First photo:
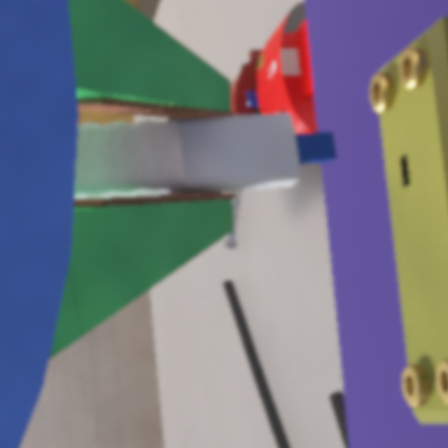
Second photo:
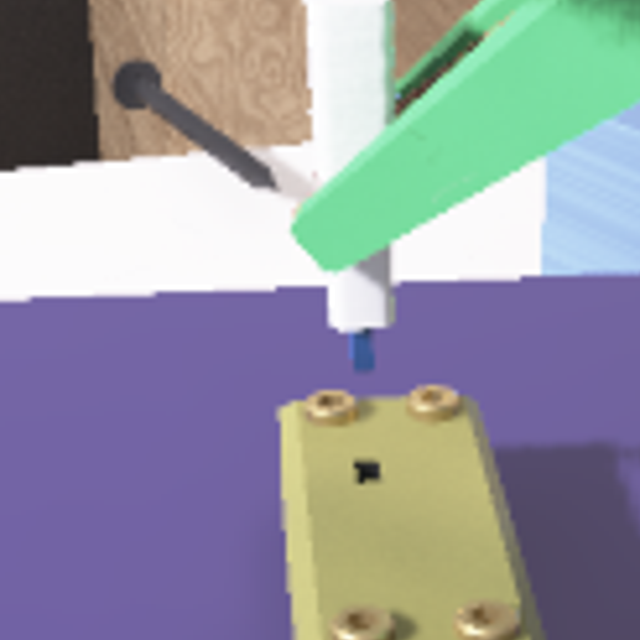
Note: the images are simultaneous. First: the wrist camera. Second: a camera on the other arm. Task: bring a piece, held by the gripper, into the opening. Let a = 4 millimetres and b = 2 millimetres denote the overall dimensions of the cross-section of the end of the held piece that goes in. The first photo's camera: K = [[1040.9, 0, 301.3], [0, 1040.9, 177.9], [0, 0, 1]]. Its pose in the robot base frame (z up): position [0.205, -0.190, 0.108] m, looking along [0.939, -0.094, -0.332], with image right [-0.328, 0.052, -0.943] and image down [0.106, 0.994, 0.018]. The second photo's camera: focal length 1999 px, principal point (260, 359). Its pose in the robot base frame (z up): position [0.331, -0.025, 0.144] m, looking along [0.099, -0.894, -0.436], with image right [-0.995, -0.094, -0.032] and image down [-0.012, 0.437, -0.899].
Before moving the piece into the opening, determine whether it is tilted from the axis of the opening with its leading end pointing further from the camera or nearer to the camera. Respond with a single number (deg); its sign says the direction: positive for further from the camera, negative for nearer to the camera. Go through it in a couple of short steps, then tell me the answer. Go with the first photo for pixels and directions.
Leading end at (332, 146)
30 mm back along its center line: (120, 161)
If it were straight, that would be at (120, 148)
The difference has a component of 0.5 px further from the camera
At about 1.27 px/mm, that's 0.5 / 1.27 = 0.4 mm
Its rear end leans asin(0.4 / 30) = 1° that way, so its leading end points nearer to the camera
=> -1
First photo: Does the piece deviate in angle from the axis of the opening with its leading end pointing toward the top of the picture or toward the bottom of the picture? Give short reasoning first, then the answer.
Leading end at (332, 146)
30 mm back along its center line: (120, 161)
If it were straight, that would be at (120, 148)
The difference has a component of 13.5 px toward the bottom of the picture
At about 7.58 px/mm, that's 13.5 / 7.58 = 1.8 mm
Its rear end leans asin(1.8 / 30) = 3° that way, so its leading end points toward the top of the picture
=> up
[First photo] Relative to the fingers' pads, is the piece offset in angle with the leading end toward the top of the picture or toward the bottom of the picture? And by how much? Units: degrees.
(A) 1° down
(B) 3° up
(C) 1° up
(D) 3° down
B
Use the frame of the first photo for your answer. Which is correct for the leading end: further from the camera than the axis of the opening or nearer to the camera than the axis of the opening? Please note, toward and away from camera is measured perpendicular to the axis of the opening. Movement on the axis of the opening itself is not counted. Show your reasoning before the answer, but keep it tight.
The first photo: leading end at (332, 146), opening at (405, 170)
The second photo: leading end at (362, 362), opening at (367, 471)
Let g be the gap along the axis, d the offset away from the first photo's camera, and s the offset downward in the first photo
s ≈ -3.6 mm
In the first photo it looks 10.1 mm out along the axis: 0.91 g + 0.42 d + 0.01 s = 10.1
In the second photo it looks -0.4 mm across the axis (right is positive): -0.99 d - 0.17 s = -0.4
Solving: g = 10.7 mm, d = 1.0 mm
=> further
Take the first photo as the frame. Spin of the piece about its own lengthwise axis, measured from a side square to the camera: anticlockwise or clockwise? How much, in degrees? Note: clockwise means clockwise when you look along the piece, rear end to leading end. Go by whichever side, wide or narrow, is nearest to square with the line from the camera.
Unclear from this view: somewhere between 4° anticlockwise and 43° anticlockwise. I'd look again from closer, or from another side.
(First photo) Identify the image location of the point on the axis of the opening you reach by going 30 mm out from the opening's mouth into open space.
(201, 174)
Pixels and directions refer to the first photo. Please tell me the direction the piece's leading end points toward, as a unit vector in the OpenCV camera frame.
[0.95, -0.08, 0.32]
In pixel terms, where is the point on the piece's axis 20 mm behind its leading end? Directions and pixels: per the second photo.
(355, 182)
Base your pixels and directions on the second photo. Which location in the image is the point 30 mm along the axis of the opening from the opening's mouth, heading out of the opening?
(365, 198)
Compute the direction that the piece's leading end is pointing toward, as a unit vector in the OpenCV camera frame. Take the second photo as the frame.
[0.06, 0.87, 0.48]
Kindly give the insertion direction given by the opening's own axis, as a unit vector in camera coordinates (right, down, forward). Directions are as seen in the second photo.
[0.03, 0.90, 0.44]
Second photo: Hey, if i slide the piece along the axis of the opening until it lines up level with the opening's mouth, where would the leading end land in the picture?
(363, 454)
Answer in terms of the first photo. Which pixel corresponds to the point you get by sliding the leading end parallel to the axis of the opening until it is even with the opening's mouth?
(401, 145)
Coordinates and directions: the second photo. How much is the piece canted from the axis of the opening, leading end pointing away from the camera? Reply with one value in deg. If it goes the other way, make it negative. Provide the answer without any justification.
3
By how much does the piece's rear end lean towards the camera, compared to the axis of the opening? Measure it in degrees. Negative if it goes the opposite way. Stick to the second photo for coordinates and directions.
3
